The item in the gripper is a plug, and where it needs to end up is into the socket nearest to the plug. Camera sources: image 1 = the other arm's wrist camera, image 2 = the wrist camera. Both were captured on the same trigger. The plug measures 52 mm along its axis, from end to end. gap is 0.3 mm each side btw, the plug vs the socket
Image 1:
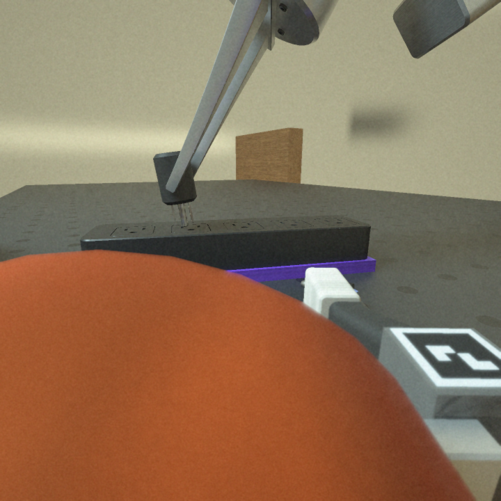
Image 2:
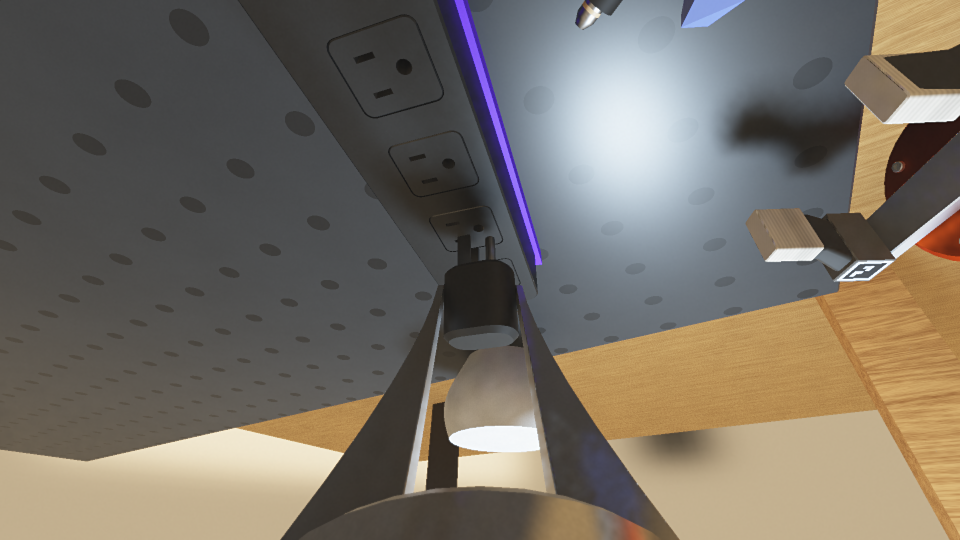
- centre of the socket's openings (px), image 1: [190, 228]
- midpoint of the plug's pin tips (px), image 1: [184, 224]
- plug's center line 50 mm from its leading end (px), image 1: [170, 155]
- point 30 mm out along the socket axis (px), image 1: [188, 188]
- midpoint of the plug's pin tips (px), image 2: [478, 240]
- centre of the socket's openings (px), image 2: [467, 230]
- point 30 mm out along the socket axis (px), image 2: [464, 281]
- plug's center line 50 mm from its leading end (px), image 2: [481, 338]
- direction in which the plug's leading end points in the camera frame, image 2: [-0.03, -0.88, 0.47]
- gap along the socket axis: 3.8 mm
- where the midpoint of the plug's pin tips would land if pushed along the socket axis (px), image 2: [478, 234]
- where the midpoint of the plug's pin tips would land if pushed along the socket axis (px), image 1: [185, 229]
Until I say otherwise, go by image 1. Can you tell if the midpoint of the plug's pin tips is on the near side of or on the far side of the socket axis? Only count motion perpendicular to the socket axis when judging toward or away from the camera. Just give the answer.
near side
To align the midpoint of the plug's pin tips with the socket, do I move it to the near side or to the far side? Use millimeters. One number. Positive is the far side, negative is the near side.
4.7
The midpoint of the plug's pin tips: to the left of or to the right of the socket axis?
left
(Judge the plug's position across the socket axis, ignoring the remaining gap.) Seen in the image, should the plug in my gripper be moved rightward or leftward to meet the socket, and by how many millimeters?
Rightward, 4.3 mm
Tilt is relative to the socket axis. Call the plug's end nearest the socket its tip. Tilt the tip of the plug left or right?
Left
